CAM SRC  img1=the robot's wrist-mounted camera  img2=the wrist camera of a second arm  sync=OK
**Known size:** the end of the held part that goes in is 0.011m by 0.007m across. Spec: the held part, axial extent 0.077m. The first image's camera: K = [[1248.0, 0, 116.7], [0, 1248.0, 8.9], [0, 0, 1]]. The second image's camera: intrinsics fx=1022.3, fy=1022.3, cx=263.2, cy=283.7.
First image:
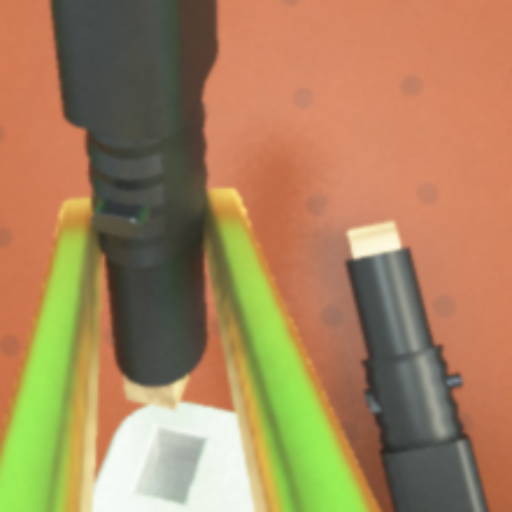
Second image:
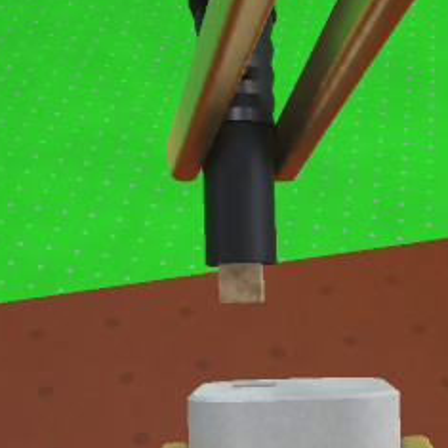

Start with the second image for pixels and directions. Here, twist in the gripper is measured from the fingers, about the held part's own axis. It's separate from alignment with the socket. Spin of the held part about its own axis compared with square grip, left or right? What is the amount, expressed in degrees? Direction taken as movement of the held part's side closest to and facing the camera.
left, 21°

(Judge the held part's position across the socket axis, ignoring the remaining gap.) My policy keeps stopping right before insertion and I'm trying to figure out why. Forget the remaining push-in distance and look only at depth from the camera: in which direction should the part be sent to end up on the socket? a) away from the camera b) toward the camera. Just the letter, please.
b

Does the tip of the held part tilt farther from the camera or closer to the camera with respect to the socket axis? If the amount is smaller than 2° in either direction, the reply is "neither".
neither

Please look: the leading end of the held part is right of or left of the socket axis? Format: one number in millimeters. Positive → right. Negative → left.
-1

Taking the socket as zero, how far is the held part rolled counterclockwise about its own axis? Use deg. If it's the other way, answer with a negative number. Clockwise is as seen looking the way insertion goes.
-1
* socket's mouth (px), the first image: (170, 462)
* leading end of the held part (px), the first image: (163, 375)
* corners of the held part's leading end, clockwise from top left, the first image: (152, 342), (197, 351), (175, 410), (128, 399)
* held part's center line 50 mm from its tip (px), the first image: (142, 78)
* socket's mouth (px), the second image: (251, 384)
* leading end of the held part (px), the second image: (242, 302)
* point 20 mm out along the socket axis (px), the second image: (248, 264)
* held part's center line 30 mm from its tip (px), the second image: (237, 127)
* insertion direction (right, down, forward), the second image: [0.03, 1.00, -0.02]
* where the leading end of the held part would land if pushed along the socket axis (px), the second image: (244, 383)
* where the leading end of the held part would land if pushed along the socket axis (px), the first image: (168, 441)

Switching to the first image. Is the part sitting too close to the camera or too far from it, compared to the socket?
Too far

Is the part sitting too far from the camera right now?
Yes
